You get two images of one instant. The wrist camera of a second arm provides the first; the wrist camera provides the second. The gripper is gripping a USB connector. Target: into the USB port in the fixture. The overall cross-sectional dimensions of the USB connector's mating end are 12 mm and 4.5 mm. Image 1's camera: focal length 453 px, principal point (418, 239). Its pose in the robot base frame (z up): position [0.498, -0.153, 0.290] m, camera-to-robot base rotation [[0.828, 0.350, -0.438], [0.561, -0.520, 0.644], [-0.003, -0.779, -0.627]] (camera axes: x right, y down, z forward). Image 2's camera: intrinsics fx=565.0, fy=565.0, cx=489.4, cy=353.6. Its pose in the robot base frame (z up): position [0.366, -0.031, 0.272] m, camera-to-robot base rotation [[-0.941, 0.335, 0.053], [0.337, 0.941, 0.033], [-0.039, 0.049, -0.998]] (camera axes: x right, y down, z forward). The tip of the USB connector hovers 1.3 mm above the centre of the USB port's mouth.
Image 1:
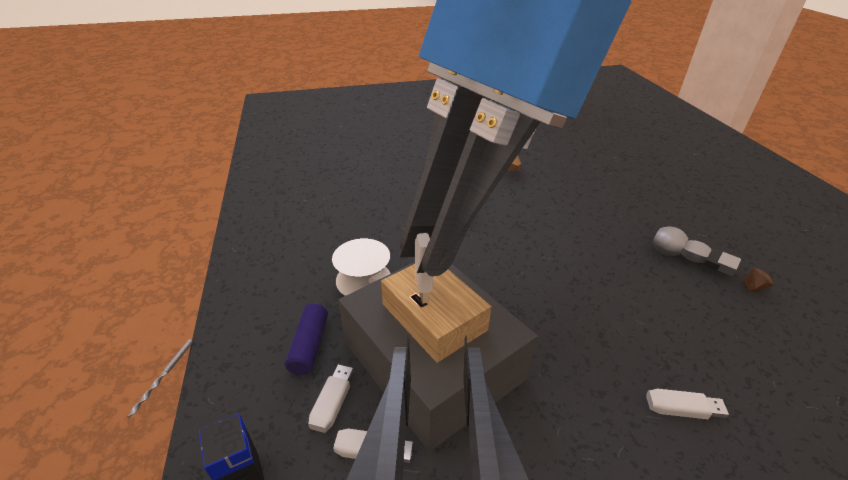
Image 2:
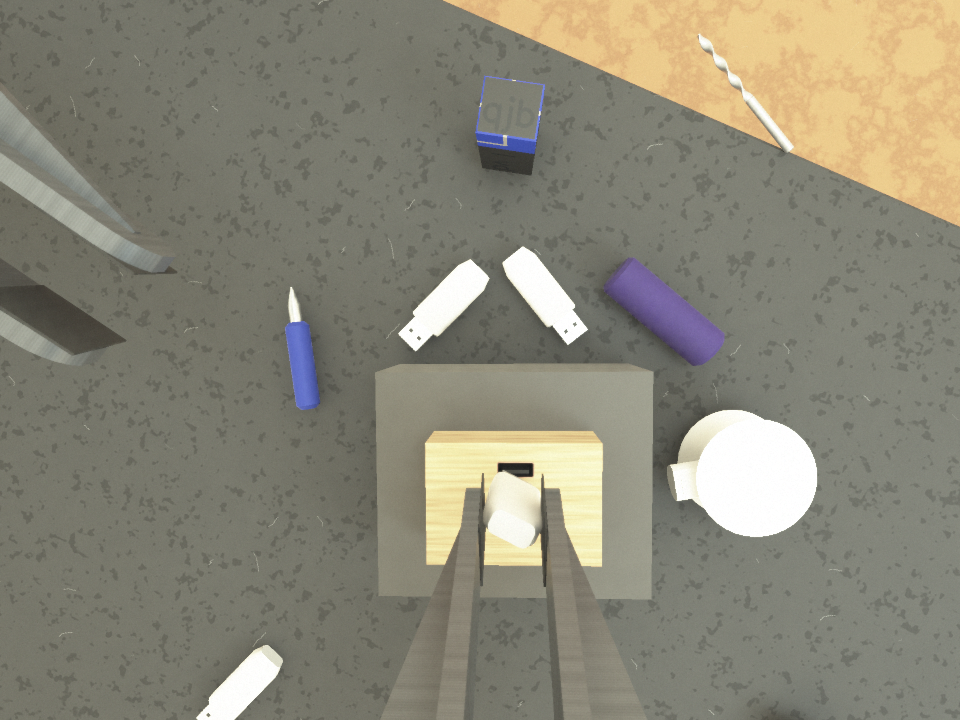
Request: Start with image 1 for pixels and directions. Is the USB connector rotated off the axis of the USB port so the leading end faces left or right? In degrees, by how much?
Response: 0.1° right
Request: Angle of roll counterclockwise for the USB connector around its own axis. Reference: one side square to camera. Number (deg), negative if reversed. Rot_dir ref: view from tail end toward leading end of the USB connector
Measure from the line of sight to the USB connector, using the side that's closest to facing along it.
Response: 10.9
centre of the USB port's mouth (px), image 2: (515, 469)
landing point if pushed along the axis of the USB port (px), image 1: (423, 297)
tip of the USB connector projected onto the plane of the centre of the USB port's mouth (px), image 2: (515, 481)
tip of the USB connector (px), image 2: (515, 482)
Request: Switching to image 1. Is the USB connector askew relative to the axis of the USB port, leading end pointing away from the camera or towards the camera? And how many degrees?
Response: 2.1° away
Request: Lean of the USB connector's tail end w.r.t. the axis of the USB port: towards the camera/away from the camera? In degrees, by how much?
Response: 2.1° towards
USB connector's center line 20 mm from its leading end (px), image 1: (424, 275)
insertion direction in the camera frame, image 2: [0.04, -0.05, 1.00]
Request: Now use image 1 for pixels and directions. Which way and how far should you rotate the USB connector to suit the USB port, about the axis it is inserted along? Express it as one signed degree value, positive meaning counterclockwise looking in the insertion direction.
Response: +26.3°
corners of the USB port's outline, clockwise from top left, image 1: (409, 296), (416, 293), (427, 304), (421, 308)
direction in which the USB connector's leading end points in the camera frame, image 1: [0.01, 0.76, 0.65]
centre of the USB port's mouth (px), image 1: (418, 300)
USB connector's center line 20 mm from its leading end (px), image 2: (514, 498)
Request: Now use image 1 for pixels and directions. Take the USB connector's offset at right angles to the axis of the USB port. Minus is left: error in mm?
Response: 3.5 mm
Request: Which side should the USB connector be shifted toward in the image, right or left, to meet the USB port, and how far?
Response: Left, 3.5 mm
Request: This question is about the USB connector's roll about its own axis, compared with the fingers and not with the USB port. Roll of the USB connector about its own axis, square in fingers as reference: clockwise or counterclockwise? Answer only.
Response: clockwise
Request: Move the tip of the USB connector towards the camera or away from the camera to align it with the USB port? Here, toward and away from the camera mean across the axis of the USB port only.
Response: towards
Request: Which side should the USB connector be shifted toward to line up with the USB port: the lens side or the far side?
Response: the lens side
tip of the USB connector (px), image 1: (423, 296)
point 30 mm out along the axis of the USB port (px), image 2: (516, 494)
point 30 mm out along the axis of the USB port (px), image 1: (418, 266)
